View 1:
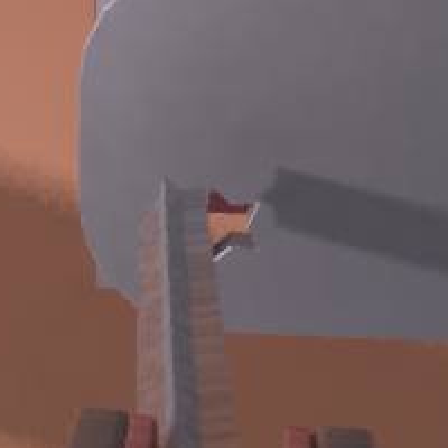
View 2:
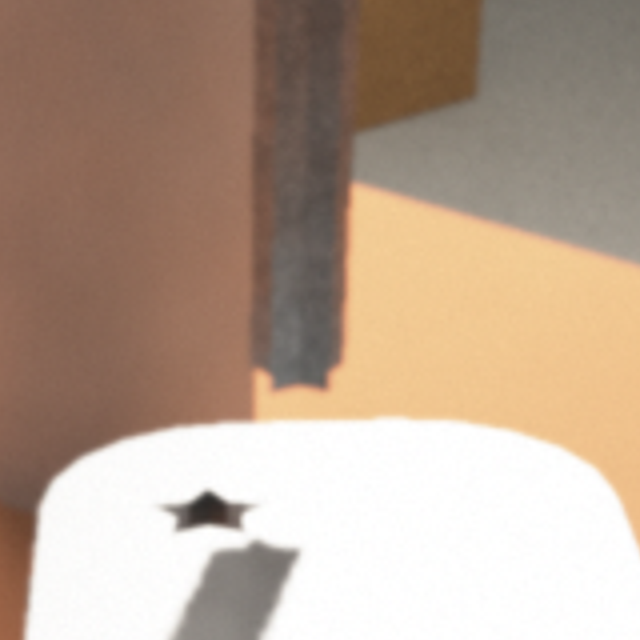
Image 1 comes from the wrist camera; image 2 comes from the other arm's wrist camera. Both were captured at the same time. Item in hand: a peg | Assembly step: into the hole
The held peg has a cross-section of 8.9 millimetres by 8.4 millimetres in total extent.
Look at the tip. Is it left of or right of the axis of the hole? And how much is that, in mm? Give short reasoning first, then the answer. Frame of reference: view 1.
Tip at (174, 208), hole at (223, 225)
Gap along the axis ≈ 11.5 mm
Pushed straight in, it lands at (183, 167)
Its miss has a component of 48.9 px left
Scale that way ≈ 7.08 px/mm
Offset = 48.9 / 7.08 = 6.9 mm
=> 6.9 mm left
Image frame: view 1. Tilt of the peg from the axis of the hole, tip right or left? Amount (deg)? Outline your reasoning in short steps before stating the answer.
Tip at (174, 208)
30 mm back along its center line: (185, 365)
If it were straight, that would be at (142, 364)
The difference has a component of 42.6 px right
At about 10.35 px/mm, that's 42.6 / 10.35 = 4.1 mm
Its tail end leans asin(4.1 / 30) = 8° that way, so its tip points left
=> 8° left
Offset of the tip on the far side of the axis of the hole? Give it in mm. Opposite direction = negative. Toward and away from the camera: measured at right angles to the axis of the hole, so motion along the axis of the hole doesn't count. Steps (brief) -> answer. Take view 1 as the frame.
View 1: tip at (174, 208), hole at (223, 225)
View 2: tip at (297, 372), hole at (208, 512)
Let g be the gap along the axis, d the offset away from view 1's camera, and s the offset to the right in view 1
s ≈ -6.9 mm
In view 1 it looks -1.4 mm out along the axis: 0.48 g + 0.87 d + 0.04 s = -1.4
In view 2 it looks 13.0 mm out along the axis: 0.9 g + 0.05 d - 0.43 s = 13.0
Solving: g = 11.6 mm, d = -7.7 mm
=> -7.7
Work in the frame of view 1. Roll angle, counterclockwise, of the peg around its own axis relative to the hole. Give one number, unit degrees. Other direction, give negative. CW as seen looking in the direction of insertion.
0
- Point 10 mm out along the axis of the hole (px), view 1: (219, 265)
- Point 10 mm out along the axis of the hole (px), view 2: (208, 414)
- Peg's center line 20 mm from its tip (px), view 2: (303, 173)
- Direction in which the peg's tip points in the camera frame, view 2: [0.05, 0.76, 0.65]
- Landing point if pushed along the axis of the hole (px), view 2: (295, 484)
